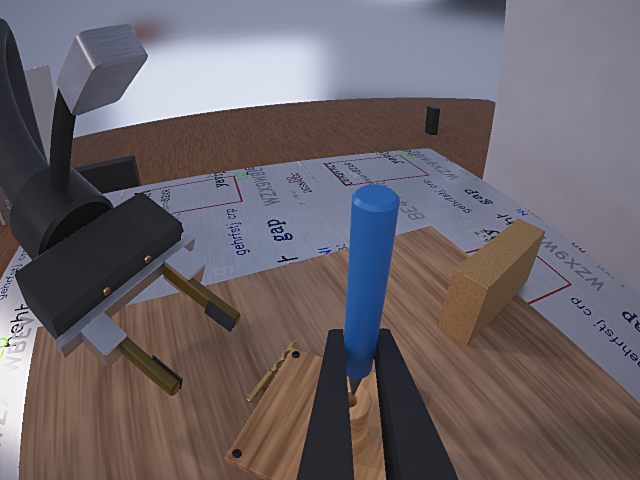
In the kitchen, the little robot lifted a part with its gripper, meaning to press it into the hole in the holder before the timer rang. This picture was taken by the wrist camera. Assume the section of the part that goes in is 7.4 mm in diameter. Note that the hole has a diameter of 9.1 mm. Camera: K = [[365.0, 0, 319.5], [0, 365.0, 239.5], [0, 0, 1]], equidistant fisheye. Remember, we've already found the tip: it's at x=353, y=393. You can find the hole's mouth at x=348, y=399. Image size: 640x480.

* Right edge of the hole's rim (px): x=357, y=400
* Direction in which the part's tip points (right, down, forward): [0.01, 0.77, 0.63]
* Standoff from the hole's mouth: 15 mm
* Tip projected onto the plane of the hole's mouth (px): x=350, y=411
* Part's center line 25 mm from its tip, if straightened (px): x=357, y=357
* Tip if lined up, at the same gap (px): x=350, y=381
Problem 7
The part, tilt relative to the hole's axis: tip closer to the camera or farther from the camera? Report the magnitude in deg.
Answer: 6° farther
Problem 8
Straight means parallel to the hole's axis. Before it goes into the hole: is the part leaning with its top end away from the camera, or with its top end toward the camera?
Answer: toward
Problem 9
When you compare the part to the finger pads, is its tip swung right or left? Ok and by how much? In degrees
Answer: 1° right
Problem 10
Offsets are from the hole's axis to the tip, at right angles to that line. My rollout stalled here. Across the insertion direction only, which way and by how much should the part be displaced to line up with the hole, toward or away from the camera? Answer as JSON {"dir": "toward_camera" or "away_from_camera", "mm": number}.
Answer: {"dir": "away_from_camera", "mm": 6}
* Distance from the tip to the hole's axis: 7 mm
